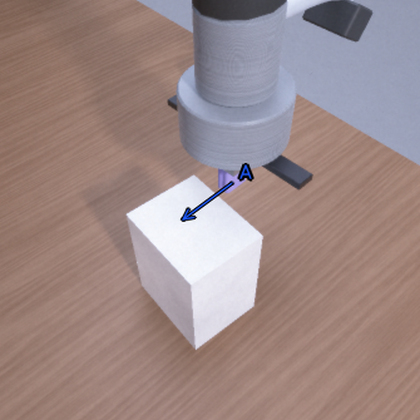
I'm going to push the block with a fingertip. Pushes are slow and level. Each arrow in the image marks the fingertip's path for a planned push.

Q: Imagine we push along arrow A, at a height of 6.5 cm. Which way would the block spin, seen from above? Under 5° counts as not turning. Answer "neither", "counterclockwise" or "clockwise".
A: counterclockwise
